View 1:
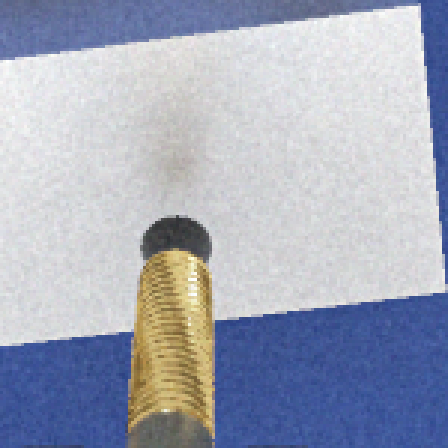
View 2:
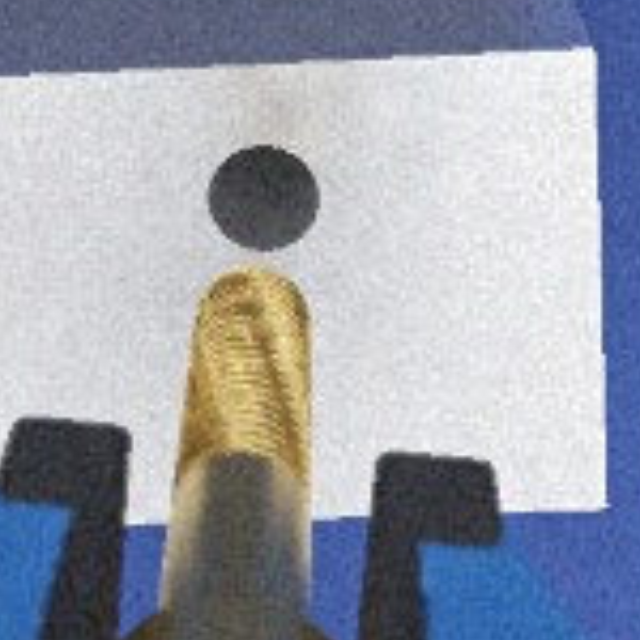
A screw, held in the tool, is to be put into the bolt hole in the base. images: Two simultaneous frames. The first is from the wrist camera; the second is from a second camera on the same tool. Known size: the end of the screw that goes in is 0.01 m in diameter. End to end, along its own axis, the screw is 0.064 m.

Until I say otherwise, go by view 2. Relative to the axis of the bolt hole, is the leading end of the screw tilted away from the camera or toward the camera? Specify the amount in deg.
away, 1°
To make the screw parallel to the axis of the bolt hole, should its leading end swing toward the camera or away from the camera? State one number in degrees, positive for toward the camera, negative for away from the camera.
1
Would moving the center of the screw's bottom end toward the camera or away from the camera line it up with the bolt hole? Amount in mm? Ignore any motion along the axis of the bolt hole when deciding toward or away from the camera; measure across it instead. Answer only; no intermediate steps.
toward, 4.5 mm
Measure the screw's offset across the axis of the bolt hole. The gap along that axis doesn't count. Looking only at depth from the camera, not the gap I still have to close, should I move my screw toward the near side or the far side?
Toward the near side.
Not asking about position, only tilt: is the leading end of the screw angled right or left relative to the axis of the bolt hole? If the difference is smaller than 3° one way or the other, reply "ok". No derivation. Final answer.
ok
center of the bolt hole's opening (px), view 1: [176, 247]
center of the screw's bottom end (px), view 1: [175, 280]
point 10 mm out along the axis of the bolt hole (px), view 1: [176, 285]
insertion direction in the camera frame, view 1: [0.00, -0.31, 0.95]
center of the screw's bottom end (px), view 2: [253, 317]
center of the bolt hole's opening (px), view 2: [263, 198]
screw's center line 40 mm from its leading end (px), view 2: [237, 570]
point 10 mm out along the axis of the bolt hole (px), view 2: [258, 239]
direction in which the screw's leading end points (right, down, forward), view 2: [0.03, -0.21, 0.98]
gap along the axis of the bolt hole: 16.1 mm
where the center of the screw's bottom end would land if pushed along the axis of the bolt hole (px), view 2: [261, 244]
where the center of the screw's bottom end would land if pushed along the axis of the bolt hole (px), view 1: [175, 219]
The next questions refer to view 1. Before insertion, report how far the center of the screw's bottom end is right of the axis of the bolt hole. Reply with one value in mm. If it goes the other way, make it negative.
-0.1
